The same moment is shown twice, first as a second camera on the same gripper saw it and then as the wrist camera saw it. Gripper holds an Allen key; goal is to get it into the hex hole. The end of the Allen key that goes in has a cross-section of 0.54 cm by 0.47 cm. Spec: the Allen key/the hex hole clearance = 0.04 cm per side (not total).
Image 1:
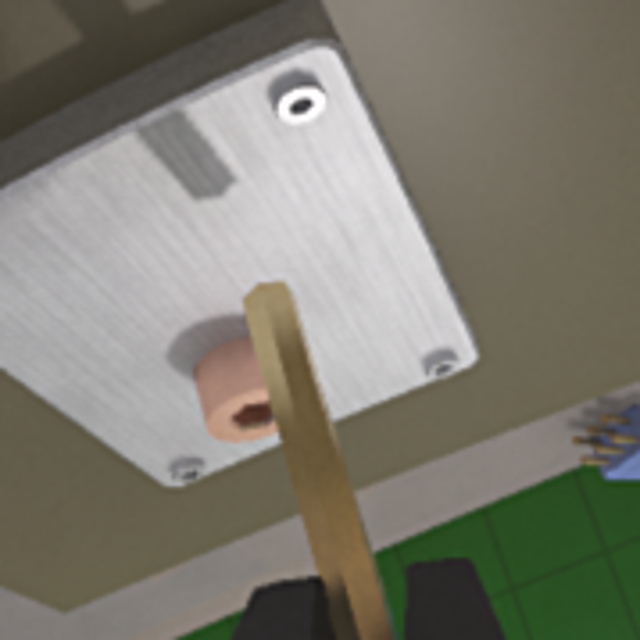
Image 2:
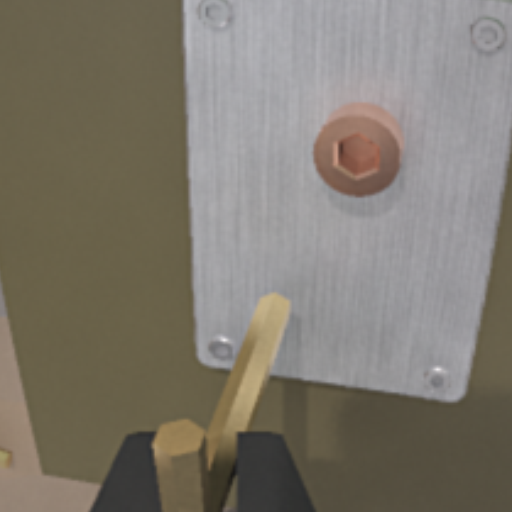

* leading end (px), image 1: (267, 294)
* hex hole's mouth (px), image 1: (256, 416)
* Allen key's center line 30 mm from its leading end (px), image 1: (343, 557)
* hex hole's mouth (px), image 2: (356, 156)
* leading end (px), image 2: (275, 305)
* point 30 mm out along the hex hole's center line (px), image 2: (325, 243)
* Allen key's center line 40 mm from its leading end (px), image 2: (207, 491)
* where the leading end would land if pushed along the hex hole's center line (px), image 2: (277, 300)
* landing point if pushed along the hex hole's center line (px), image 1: (263, 282)
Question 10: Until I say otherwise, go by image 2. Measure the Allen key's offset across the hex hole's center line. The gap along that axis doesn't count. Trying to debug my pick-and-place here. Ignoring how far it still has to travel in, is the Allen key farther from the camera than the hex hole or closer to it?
Farther
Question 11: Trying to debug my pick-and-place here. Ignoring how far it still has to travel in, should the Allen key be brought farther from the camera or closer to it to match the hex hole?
Closer
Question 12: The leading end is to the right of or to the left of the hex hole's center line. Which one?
left
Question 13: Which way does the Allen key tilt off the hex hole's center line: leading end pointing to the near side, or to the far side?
near side
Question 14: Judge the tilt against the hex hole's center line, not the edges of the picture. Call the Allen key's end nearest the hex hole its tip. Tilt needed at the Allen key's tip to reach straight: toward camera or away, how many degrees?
Away, 5°
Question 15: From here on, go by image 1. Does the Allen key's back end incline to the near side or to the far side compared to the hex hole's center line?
near side
